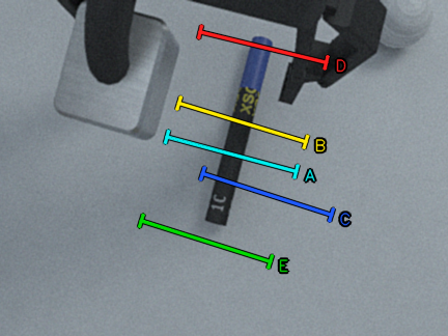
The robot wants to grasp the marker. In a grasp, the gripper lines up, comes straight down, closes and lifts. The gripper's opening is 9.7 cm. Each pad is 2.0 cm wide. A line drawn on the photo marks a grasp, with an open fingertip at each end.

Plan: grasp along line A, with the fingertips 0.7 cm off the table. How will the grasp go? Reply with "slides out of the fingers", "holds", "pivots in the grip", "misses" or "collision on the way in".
holds
